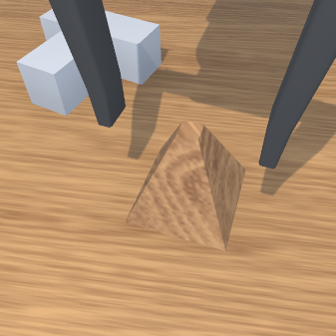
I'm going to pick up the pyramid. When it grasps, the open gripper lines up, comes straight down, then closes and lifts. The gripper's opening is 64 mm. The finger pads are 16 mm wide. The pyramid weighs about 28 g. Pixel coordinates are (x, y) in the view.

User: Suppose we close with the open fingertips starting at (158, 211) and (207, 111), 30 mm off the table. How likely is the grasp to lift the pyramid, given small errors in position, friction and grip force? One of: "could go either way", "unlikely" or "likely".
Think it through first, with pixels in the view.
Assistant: Way in: clear.
The fingers overlap it by 17 mm from their tips.
Width at the pads: 24 mm
Once gripped, the pads press on it about 25° from head-on.
Weight: about 28 g
Center of mass: (189, 177), 2 mm horizontally from the middle of where it's gripped
The pads can hold that.
Answer: likely
